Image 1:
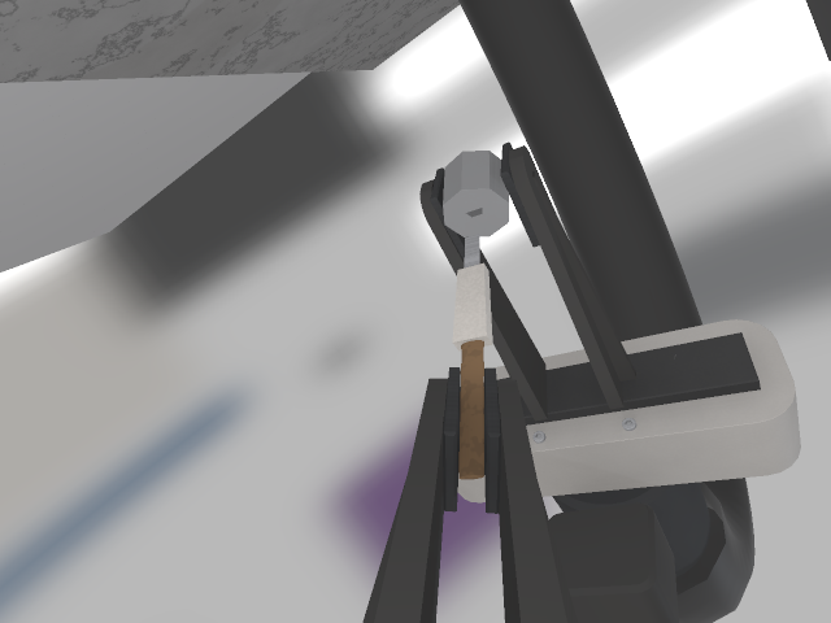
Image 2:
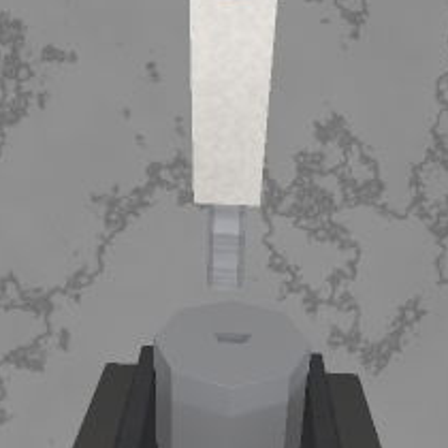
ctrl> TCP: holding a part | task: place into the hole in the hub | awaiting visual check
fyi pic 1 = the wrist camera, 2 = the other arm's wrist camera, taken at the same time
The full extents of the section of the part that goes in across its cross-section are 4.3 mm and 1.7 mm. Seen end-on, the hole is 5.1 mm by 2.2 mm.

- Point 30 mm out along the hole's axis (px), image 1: (475, 299)
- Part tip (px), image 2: (224, 287)
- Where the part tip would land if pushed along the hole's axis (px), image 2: (222, 343)
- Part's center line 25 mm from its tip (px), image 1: (472, 312)
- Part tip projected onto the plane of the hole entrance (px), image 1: (473, 217)
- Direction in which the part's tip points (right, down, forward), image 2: [0.01, 0.86, 0.52]
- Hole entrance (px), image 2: (232, 338)
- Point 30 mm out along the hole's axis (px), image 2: (241, 103)
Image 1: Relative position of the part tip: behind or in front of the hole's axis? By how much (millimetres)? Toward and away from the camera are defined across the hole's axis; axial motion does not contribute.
1.6 mm behind
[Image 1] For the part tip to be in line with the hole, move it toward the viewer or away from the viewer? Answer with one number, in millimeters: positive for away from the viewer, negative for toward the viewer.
-1.6
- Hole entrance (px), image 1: (475, 212)
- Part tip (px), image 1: (473, 237)
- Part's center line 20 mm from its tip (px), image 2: (229, 126)
